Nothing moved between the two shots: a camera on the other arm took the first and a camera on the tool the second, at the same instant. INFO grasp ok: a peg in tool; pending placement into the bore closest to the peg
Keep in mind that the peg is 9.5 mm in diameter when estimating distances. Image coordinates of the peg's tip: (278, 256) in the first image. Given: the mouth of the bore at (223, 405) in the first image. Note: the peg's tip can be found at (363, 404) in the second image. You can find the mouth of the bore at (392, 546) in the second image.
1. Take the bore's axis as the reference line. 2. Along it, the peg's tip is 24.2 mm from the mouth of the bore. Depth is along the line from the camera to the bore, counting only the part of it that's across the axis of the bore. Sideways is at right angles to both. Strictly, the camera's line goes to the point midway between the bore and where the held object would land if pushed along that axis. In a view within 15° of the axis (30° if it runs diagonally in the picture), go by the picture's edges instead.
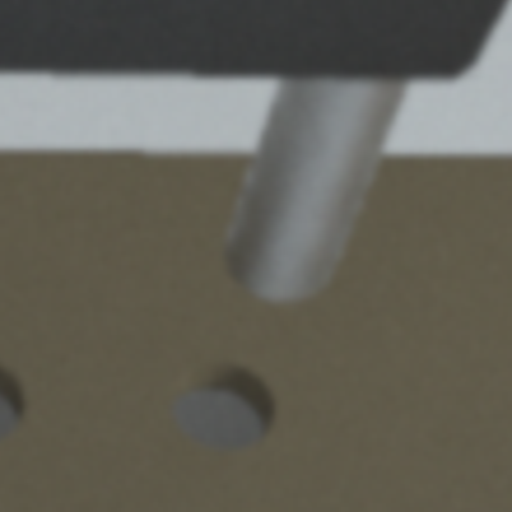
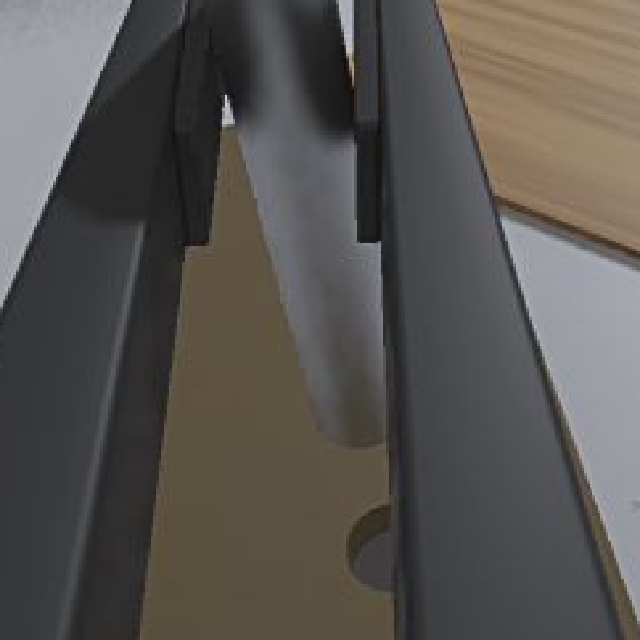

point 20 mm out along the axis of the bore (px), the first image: (268, 284)
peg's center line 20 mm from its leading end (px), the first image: (336, 101)
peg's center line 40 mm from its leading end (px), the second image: (287, 78)
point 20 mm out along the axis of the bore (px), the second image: (368, 431)
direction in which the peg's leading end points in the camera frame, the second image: [0.14, 0.79, 0.60]
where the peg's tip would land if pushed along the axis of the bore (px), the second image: (393, 546)
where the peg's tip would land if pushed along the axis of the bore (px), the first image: (223, 405)
